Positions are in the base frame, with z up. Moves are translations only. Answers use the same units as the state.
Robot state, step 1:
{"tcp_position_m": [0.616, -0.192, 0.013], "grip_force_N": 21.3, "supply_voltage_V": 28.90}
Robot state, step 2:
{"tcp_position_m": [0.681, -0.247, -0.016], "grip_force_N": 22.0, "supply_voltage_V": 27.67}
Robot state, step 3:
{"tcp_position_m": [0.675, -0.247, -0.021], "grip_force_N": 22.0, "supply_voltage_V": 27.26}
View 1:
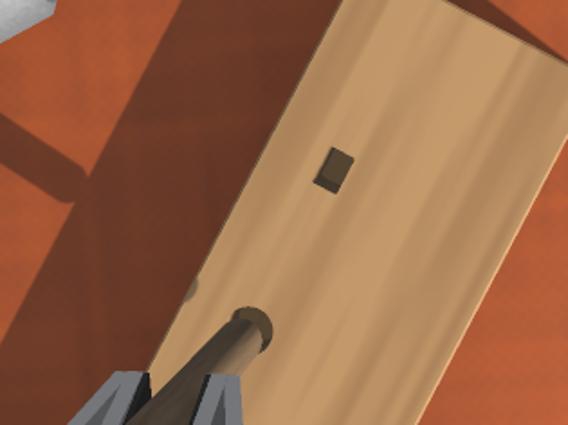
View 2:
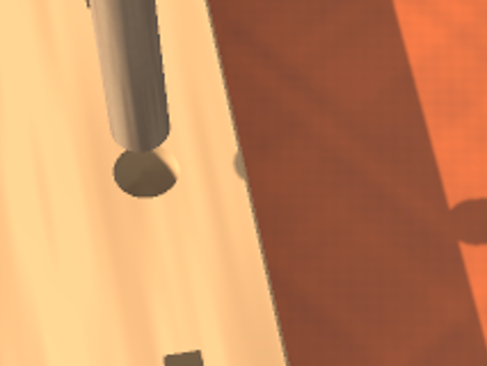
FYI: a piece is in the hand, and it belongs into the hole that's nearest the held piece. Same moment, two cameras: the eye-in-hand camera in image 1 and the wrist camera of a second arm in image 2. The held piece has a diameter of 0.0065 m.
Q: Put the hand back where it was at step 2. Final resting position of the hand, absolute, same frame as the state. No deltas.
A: [0.681, -0.247, -0.016]

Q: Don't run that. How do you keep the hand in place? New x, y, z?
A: [0.675, -0.247, -0.021]

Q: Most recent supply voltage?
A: 27.26 V
